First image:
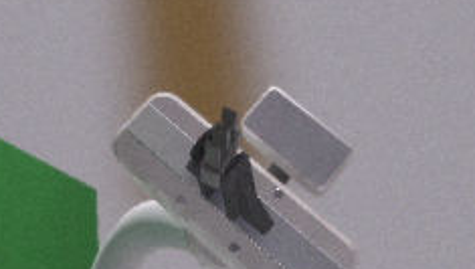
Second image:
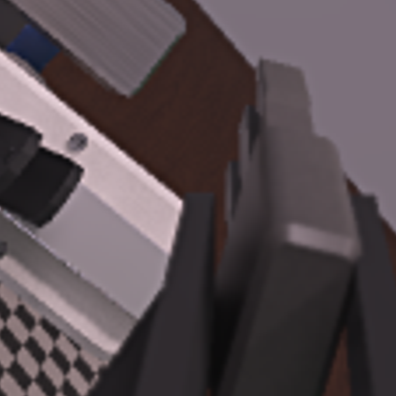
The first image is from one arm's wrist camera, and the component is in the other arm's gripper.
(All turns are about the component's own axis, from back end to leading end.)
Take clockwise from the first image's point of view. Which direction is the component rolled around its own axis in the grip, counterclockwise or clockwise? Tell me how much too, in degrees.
15.5 deg counterclockwise

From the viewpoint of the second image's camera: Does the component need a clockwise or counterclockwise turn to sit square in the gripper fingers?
Counterclockwise

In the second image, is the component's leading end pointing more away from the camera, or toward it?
Away
